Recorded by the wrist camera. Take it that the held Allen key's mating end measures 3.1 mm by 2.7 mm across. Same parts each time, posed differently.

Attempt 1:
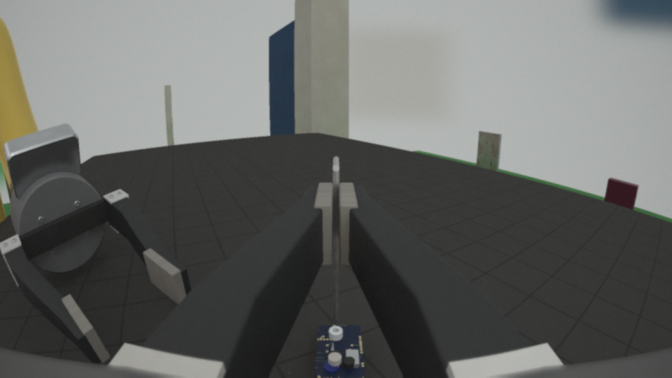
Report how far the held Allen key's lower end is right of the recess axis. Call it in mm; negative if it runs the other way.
0
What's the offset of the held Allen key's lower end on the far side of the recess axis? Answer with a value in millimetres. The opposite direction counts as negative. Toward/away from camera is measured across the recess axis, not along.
-1
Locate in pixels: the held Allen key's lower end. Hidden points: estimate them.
(335, 323)
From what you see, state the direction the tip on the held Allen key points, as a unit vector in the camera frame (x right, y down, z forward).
[0.00, 0.97, 0.22]

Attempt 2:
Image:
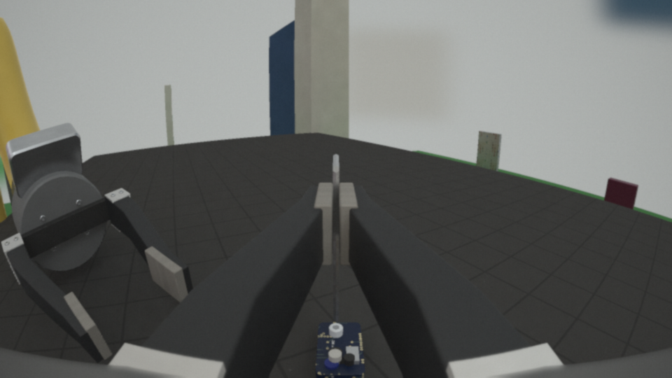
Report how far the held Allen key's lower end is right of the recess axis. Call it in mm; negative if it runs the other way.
0
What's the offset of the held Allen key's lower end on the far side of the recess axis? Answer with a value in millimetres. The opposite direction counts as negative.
0
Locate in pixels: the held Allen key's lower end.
(335, 320)
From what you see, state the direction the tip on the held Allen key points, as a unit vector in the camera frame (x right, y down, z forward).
[0.00, 0.96, 0.27]

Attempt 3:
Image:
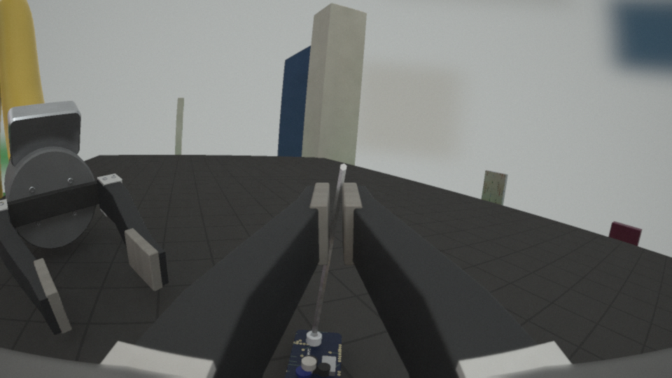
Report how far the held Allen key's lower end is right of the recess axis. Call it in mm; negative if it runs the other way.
0
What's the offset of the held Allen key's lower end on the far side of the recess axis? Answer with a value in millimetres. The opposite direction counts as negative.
1
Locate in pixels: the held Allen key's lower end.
(314, 332)
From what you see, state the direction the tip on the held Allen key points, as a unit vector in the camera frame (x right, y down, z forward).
[-0.17, 0.98, 0.06]

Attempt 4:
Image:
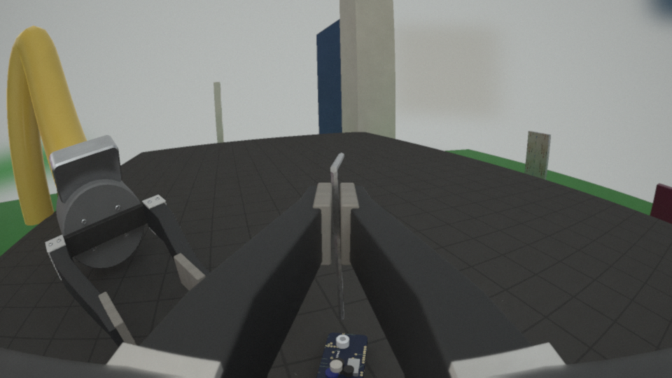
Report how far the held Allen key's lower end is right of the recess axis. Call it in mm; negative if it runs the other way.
0
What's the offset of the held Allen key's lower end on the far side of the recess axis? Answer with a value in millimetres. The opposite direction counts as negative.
-2
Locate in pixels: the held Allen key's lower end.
(341, 318)
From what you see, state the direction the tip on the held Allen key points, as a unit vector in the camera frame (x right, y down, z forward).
[0.05, 0.95, 0.30]

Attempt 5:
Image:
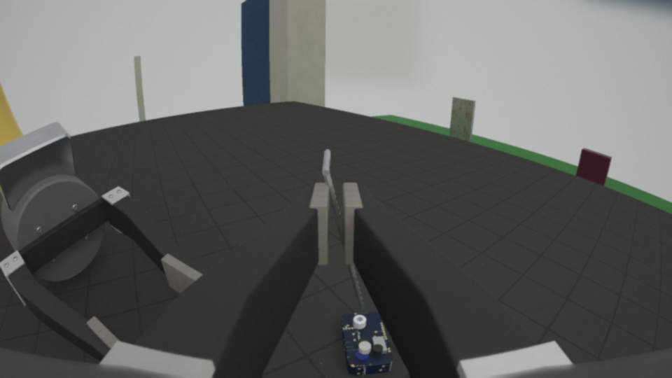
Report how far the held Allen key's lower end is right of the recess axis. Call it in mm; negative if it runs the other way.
1
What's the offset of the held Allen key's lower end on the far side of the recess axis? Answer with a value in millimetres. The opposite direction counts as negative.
-1
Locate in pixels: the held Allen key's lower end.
(361, 307)
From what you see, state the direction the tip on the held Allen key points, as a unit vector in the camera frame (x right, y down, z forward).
[0.23, 0.89, 0.39]

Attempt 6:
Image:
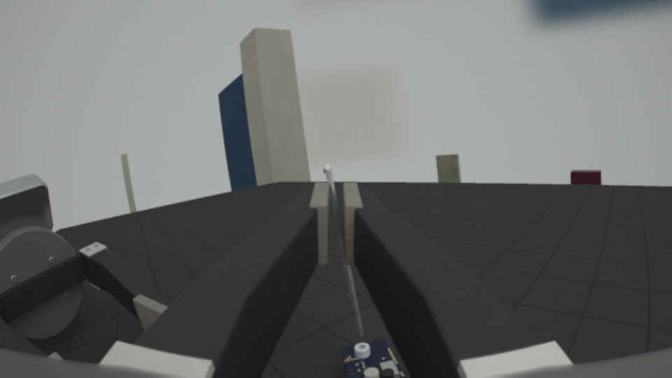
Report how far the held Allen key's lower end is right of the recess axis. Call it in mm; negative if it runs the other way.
0
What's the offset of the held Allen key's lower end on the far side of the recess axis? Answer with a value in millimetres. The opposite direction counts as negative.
1
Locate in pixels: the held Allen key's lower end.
(360, 334)
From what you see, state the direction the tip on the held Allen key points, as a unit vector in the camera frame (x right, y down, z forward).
[0.19, 0.98, 0.00]

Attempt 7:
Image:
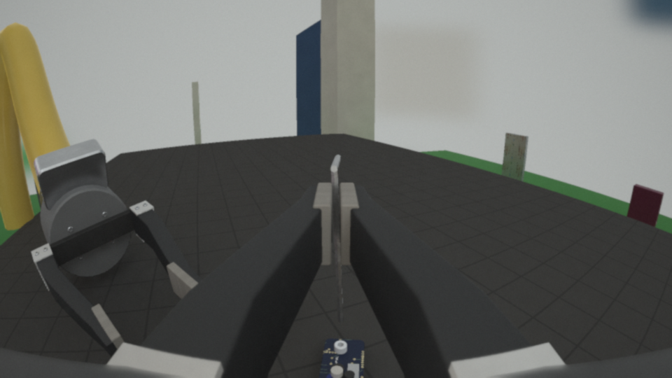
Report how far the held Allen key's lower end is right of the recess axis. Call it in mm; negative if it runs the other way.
0
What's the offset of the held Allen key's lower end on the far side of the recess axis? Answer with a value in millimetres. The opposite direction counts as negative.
-5
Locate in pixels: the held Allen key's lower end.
(340, 320)
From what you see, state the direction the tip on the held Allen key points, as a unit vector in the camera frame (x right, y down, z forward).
[0.04, 0.96, 0.26]

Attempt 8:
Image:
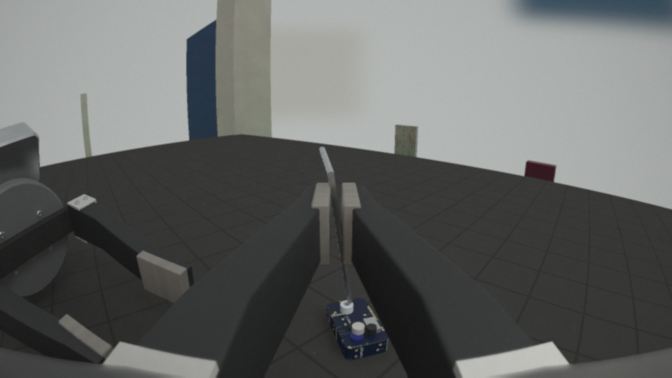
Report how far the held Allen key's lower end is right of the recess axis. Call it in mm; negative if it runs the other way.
2
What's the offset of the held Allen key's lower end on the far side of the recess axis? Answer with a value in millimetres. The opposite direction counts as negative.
1
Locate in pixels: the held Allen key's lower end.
(349, 302)
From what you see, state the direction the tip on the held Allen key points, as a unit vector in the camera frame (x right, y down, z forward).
[0.12, 0.87, 0.48]
